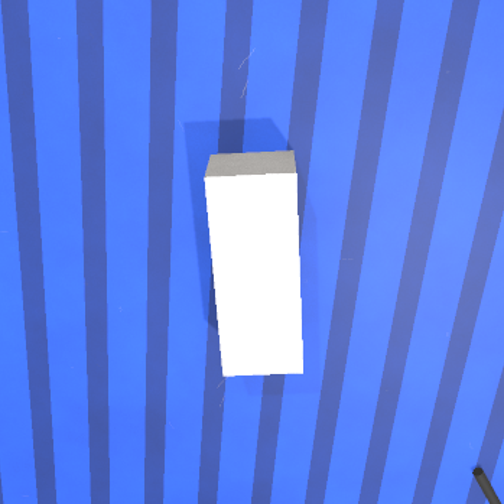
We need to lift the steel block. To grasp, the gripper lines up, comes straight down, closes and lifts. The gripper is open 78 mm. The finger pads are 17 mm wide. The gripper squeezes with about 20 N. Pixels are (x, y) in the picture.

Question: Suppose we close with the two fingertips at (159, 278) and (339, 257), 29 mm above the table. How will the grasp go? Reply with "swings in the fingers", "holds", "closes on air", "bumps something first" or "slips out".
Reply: holds
